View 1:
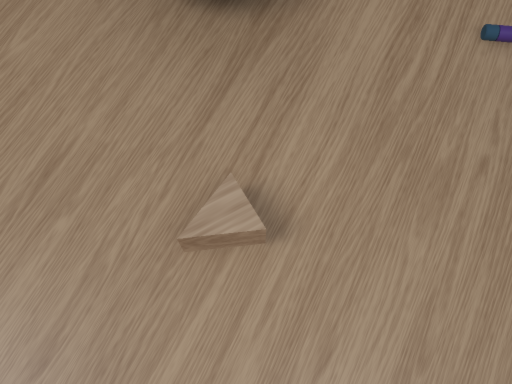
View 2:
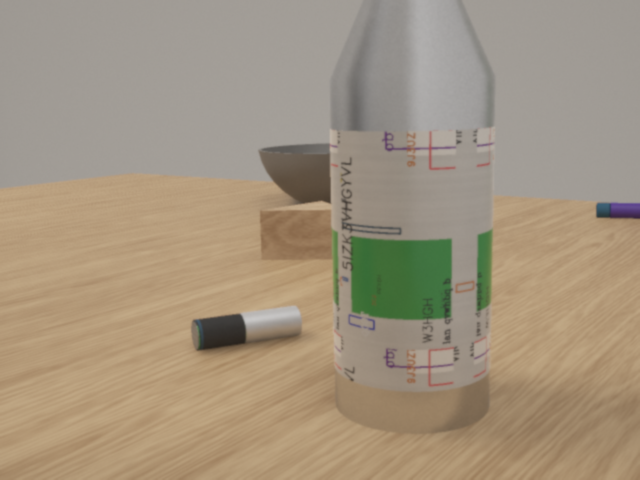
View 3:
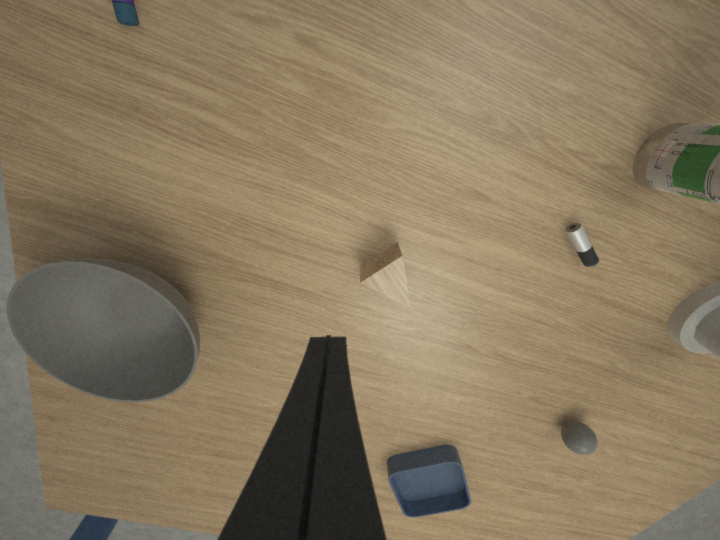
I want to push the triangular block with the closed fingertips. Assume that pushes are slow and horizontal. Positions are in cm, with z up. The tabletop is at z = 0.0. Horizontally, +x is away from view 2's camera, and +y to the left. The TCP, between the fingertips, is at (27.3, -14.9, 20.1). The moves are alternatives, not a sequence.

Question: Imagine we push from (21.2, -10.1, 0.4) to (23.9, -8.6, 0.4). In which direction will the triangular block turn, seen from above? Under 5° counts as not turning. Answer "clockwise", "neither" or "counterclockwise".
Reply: counterclockwise

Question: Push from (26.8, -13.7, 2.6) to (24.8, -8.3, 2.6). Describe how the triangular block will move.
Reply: It slides along with almost no turn.

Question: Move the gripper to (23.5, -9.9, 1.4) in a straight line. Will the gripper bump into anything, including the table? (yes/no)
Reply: yes

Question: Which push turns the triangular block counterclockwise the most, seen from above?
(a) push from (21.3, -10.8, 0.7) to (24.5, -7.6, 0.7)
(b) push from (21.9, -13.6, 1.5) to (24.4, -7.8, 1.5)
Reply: (a)
